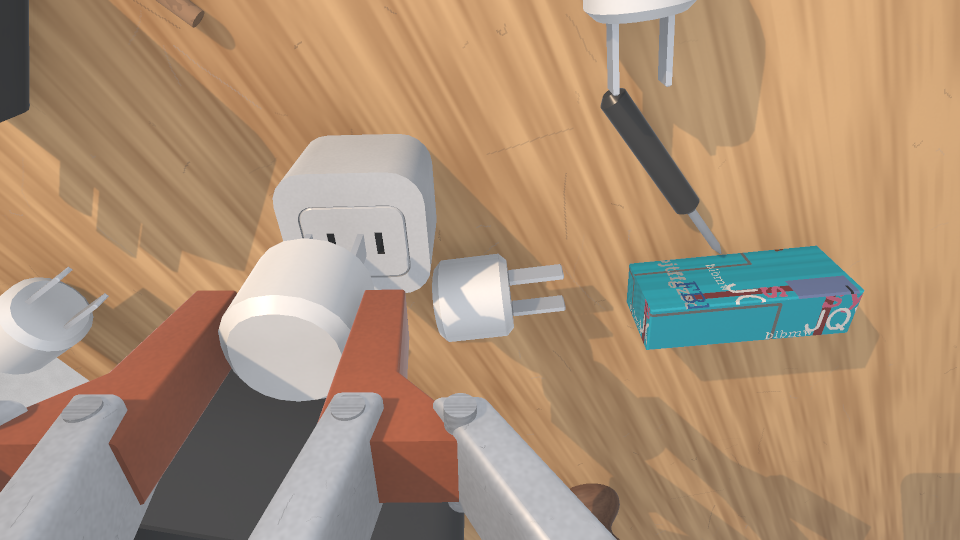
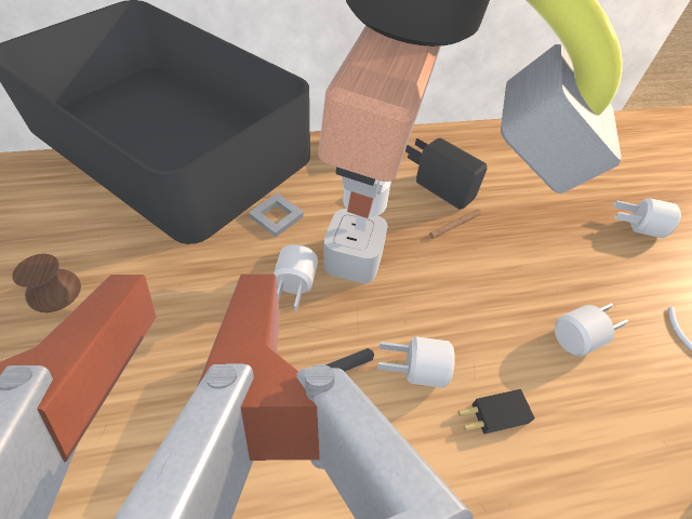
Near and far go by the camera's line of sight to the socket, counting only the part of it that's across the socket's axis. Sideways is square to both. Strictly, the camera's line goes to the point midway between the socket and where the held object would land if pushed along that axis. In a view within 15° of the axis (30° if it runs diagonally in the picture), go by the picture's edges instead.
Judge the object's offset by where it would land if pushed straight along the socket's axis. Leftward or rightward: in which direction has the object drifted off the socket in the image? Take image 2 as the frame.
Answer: Rightward
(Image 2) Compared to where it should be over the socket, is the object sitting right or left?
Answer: right
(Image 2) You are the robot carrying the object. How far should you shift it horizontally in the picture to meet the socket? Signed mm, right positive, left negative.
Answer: -5 mm
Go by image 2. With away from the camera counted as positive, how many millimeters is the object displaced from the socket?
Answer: 2 mm
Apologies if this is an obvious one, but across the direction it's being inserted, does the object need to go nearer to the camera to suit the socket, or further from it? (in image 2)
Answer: nearer
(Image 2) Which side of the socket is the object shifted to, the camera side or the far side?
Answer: The far side, 2 mm.
